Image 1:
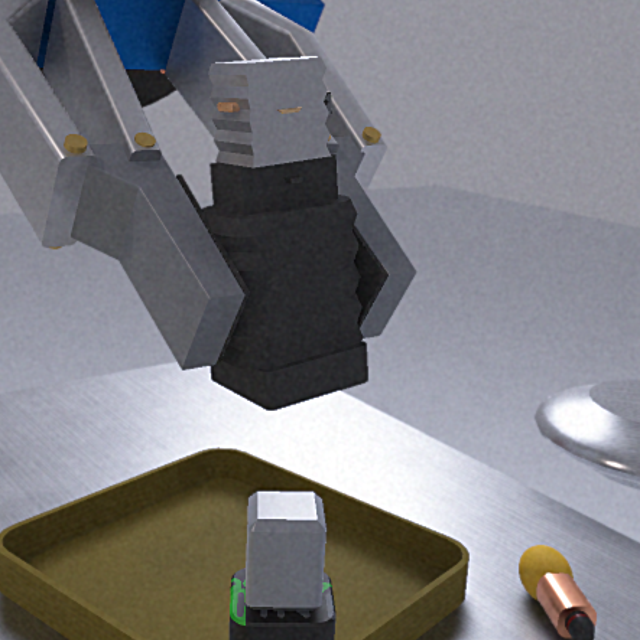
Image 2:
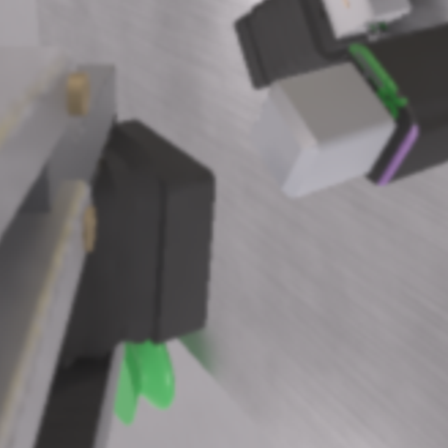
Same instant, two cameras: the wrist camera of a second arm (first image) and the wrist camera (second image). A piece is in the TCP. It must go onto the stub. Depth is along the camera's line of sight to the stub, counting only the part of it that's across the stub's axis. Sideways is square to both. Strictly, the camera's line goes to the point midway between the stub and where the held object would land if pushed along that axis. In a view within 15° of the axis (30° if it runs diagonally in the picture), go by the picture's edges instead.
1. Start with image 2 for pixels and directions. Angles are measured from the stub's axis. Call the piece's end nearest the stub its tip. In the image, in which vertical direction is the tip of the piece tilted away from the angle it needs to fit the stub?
Down
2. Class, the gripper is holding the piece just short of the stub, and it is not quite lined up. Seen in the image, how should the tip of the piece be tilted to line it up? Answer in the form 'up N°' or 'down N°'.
up 3°
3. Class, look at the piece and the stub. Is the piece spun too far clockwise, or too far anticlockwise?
anticlockwise
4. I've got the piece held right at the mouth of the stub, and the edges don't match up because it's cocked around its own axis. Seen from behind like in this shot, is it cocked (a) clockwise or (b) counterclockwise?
b
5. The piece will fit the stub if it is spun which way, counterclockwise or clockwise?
clockwise
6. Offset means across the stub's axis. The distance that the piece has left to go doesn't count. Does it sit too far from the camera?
No.
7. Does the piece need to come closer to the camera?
No.
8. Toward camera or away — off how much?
4.1 mm toward the camera.
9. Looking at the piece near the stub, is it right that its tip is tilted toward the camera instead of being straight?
No
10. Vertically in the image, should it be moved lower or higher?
Higher
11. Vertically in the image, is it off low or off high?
Low
